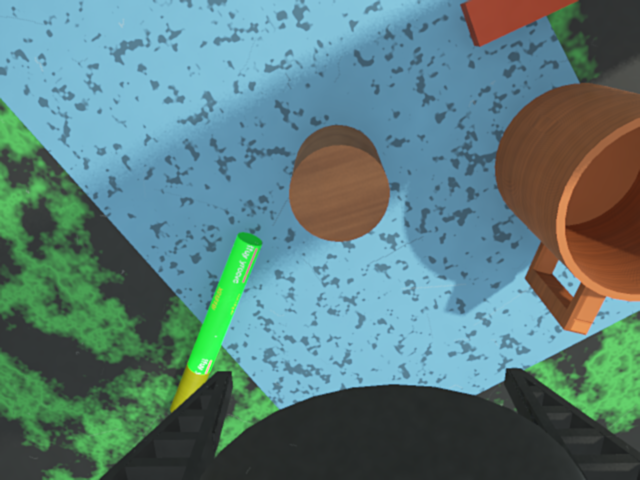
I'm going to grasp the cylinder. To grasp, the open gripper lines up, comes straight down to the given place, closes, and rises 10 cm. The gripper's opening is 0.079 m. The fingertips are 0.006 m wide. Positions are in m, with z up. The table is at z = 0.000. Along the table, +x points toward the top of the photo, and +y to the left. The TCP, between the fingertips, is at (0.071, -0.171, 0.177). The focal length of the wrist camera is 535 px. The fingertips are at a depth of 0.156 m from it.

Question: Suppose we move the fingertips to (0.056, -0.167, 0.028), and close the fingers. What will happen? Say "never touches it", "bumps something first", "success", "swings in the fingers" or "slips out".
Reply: never touches it

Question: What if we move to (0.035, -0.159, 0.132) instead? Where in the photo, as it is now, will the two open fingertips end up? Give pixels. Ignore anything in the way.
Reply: (228, 381) and (428, 379)

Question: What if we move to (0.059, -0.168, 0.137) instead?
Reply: (246, 337) and (460, 335)

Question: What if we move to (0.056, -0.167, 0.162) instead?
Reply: (232, 386) and (473, 384)

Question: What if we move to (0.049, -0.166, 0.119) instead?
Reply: (247, 332) and (441, 330)
